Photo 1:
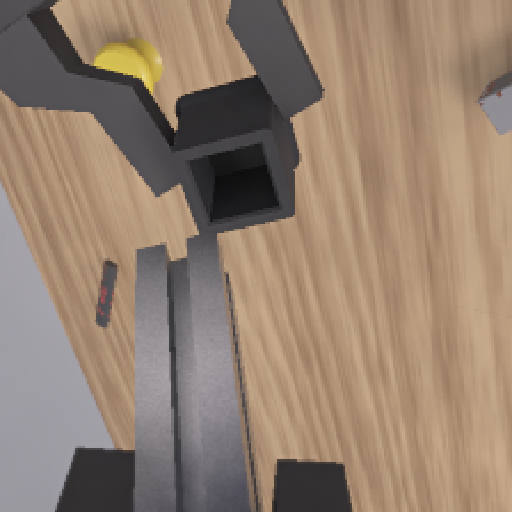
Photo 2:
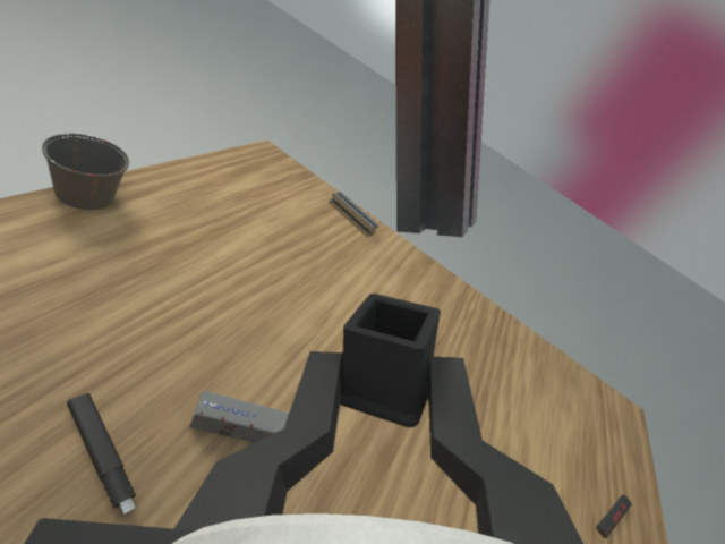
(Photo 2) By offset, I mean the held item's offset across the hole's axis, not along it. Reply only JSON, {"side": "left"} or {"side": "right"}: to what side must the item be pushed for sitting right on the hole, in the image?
{"side": "left"}
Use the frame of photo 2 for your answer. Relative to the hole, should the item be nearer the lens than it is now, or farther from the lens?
Farther
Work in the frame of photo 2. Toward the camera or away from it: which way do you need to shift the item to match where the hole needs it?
Away
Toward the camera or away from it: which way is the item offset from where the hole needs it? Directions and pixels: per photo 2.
Toward
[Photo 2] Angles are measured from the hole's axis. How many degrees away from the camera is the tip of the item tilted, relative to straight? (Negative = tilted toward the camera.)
-4.6°
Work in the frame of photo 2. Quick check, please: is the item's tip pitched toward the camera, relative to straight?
Yes
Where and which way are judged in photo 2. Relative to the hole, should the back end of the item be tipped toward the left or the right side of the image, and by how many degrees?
Toward the right side, 6.0 degrees
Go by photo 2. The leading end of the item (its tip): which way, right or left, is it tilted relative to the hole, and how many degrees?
Right, 6.0°
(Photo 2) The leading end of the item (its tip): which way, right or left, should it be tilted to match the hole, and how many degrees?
Left, 6.0°
